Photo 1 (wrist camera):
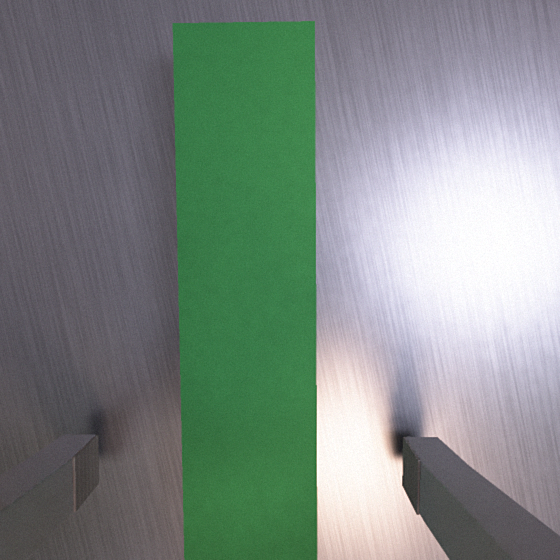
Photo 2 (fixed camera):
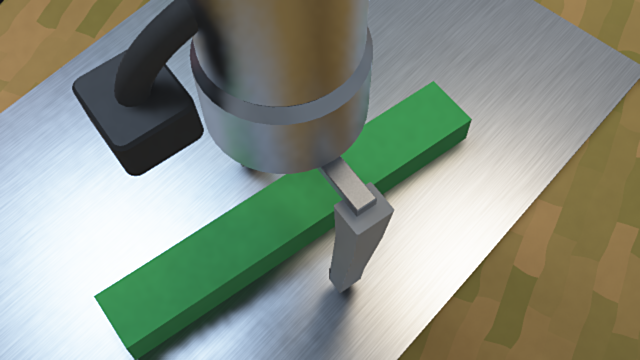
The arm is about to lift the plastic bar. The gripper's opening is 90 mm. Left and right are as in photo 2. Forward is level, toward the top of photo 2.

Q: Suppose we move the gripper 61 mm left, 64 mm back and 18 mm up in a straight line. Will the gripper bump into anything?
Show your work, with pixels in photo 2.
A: Path of the gripper's tip: [294, 214] to [176, 306]
Height above the table: 9 mm to 27 mm
Nothing is in the way.
Answer: No
